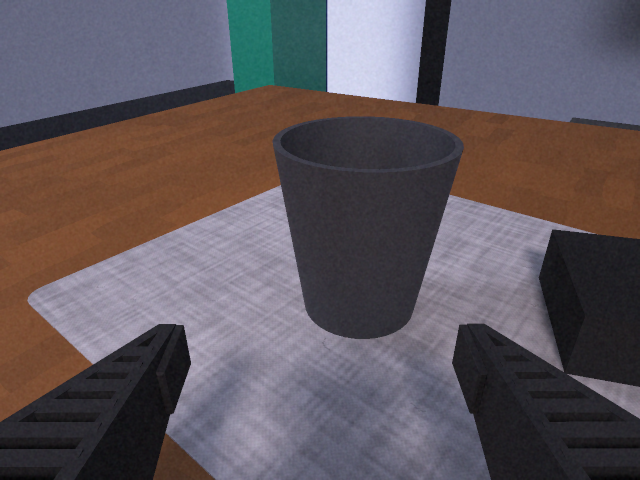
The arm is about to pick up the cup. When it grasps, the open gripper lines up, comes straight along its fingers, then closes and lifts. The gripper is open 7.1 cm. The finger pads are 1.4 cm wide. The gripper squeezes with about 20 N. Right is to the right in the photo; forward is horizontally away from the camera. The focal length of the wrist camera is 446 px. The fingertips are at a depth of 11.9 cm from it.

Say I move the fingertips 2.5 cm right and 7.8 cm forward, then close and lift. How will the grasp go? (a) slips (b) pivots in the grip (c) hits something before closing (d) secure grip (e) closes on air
a
